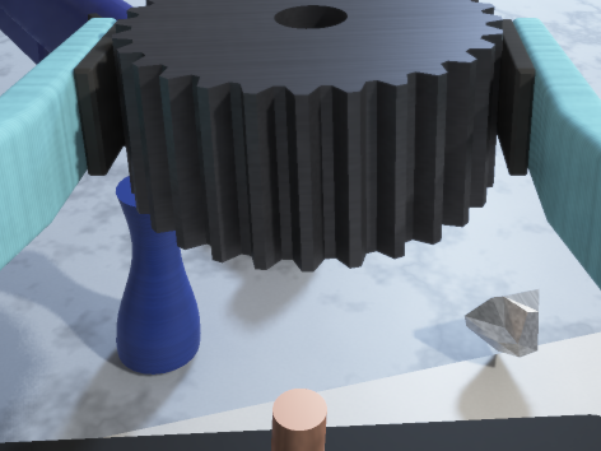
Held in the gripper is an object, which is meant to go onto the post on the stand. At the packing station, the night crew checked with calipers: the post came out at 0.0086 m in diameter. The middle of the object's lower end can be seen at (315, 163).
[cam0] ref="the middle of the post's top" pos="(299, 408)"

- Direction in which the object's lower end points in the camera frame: [0.00, 0.93, 0.37]
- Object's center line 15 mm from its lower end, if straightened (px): (320, 64)
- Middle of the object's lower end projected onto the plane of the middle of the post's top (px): (303, 402)

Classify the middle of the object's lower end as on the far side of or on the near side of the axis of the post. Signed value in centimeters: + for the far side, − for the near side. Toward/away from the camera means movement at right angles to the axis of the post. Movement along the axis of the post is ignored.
+0.1

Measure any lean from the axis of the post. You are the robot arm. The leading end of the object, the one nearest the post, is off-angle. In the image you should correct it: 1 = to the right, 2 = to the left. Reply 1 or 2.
2
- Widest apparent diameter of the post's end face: 54 px
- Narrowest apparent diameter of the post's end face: 42 px
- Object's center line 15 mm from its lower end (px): (312, 63)

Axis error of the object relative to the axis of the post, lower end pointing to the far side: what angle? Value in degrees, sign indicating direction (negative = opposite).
-1
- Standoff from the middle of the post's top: 4.3 cm
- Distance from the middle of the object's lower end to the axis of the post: 0.1 cm
